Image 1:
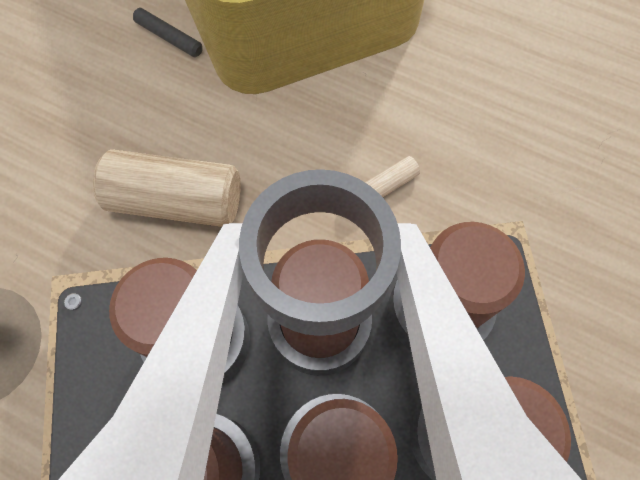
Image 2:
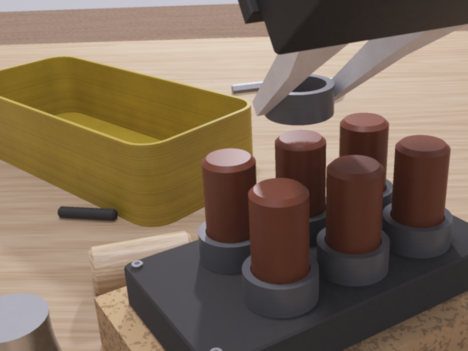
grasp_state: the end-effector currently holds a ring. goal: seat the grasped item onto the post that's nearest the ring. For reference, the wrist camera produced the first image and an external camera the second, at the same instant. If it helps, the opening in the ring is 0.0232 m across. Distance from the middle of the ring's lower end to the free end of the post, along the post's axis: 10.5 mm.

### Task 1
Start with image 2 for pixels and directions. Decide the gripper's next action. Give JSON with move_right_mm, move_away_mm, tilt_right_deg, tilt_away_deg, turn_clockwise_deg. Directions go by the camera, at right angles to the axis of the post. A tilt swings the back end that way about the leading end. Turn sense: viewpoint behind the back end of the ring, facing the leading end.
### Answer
{"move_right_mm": 0.5, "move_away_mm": -0.8, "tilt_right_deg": 0, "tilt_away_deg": 0, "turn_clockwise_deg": 0}
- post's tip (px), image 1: [320, 282]
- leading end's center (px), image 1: [320, 264]
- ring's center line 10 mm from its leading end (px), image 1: [320, 247]
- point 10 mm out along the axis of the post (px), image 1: [320, 269]
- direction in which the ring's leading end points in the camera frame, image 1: [0.00, 0.35, 0.94]
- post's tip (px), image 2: [300, 137]
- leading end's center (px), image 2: [299, 113]
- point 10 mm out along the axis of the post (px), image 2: [300, 115]
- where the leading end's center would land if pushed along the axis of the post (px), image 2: [299, 136]
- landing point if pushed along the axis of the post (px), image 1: [319, 278]
